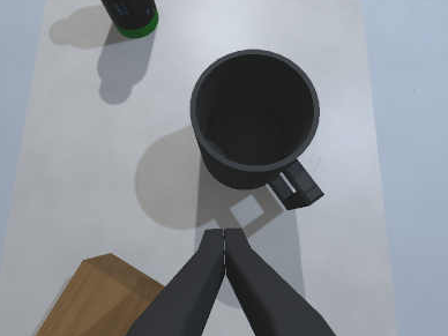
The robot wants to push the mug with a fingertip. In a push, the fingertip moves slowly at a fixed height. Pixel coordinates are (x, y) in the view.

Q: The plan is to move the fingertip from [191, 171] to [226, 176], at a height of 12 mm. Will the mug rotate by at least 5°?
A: Yes.
